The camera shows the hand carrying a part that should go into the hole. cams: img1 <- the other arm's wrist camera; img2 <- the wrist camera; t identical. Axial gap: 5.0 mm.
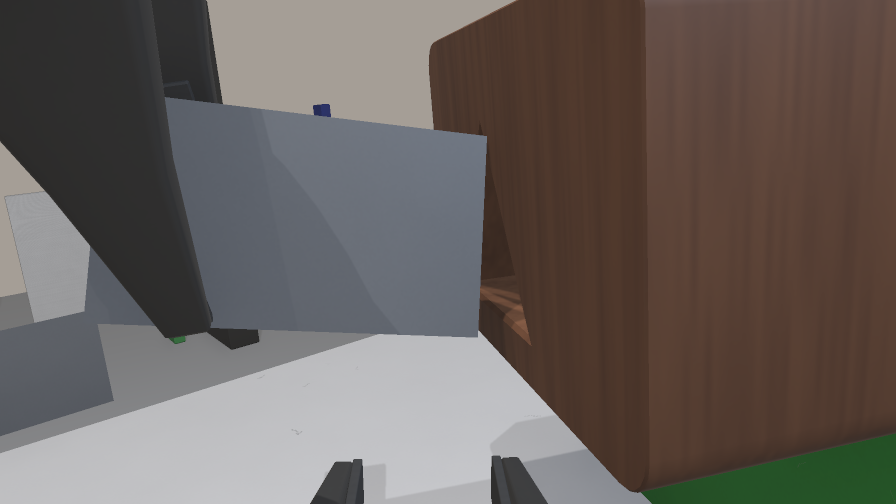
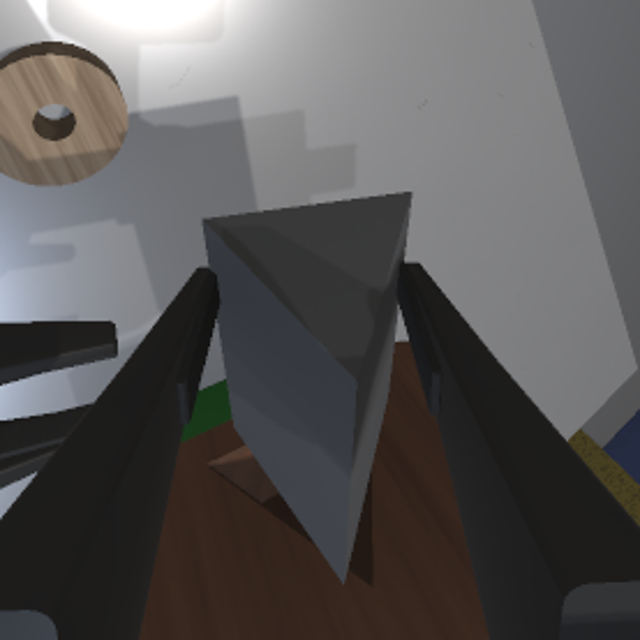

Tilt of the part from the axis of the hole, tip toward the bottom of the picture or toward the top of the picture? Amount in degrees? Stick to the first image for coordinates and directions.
Down, 11 degrees
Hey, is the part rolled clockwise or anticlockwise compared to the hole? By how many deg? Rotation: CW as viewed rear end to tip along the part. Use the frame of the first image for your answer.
Clockwise, 15 degrees
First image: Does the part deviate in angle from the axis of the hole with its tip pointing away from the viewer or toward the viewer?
Away
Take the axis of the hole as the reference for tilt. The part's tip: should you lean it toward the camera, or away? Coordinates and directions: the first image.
toward
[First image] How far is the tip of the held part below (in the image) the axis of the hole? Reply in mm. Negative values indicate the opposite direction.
-2.8
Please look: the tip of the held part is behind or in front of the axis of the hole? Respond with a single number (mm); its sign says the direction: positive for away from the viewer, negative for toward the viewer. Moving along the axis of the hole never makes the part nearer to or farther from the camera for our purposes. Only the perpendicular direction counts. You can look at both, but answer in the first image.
0.5
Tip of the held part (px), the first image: (465, 240)
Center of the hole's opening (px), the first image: (488, 249)
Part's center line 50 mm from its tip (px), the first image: (241, 223)
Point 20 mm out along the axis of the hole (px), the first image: (404, 261)
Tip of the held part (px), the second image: (321, 459)
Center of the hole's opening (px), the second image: (315, 466)
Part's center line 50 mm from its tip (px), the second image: (322, 338)
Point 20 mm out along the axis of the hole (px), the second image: (307, 411)
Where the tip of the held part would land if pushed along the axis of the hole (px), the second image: (323, 473)
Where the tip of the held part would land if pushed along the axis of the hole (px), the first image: (486, 238)
